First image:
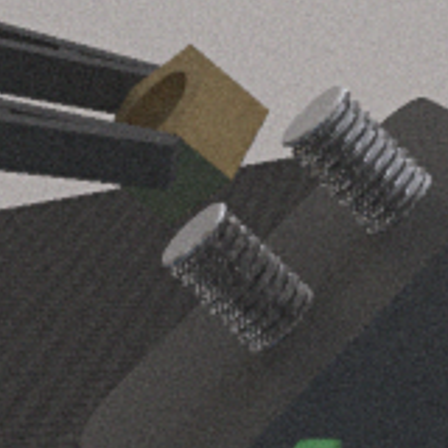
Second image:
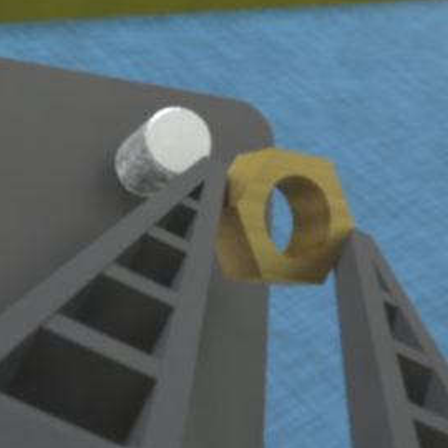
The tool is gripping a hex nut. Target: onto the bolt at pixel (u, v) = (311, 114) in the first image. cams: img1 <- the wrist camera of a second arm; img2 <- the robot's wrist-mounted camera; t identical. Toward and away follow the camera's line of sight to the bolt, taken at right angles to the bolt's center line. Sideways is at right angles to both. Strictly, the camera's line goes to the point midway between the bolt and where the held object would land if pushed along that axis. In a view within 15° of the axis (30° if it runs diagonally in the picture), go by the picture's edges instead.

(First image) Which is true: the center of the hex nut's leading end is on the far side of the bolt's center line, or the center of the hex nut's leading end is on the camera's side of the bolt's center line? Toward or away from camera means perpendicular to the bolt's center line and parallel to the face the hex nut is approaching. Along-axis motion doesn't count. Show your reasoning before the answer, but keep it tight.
The first image: leading end at (209, 156), bolt at (311, 114)
The second image: leading end at (260, 221), bolt at (179, 140)
Let g be the gap along the axis, d the offset away from the first image's camera, and s the offset to the right in the first image
s ≈ -13.5 mm
In the first image it looks 5.2 mm out along the axis: 0.97 g + 0.23 d + 0.01 s = 5.2
In the second image it looks 2.5 mm out along the axis: 0.41 g - 0.65 d + 0.64 s = 2.5
Solving: g = 8.3 mm, d = -11.9 mm
Final answer: camera's side
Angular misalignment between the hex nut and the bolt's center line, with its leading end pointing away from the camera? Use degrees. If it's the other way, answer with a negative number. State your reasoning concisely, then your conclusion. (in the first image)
Leading end at (209, 156)
10 mm back along its center line: (153, 110)
If it were straight, that would be at (155, 103)
The difference has a component of 2.5 px towards the camera
At about 1.39 px/mm, that's 2.5 / 1.39 = 1.8 mm
Its back end leans asin(1.8 / 10) = 10° that way, so its leading end points away from the camera
Final answer: 10
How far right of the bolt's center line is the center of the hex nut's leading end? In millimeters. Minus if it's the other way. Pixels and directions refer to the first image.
-13.5
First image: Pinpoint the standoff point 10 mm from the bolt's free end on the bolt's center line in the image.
(261, 63)
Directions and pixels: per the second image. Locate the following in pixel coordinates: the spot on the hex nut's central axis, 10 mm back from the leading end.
(297, 216)
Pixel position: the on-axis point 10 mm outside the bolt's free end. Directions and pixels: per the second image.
(200, 124)
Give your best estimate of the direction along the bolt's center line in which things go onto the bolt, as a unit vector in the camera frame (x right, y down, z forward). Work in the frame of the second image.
[-0.45, 0.33, 0.83]
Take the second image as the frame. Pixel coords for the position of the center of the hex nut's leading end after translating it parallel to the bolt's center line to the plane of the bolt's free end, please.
(240, 230)
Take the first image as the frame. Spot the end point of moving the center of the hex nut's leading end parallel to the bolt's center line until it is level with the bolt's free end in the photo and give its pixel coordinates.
(253, 200)
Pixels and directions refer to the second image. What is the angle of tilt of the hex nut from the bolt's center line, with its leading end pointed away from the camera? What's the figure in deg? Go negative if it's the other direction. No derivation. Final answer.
-6
